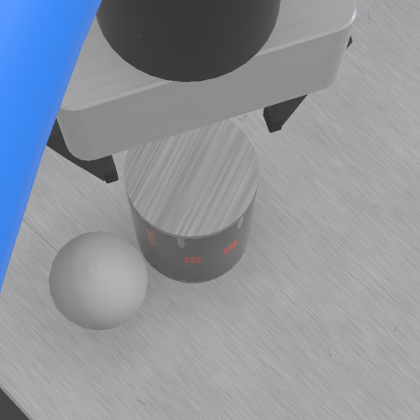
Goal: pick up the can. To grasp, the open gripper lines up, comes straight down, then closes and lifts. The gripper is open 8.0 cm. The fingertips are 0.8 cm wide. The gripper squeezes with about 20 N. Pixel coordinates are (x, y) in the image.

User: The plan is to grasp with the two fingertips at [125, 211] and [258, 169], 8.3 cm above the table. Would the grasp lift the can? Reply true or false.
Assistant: true
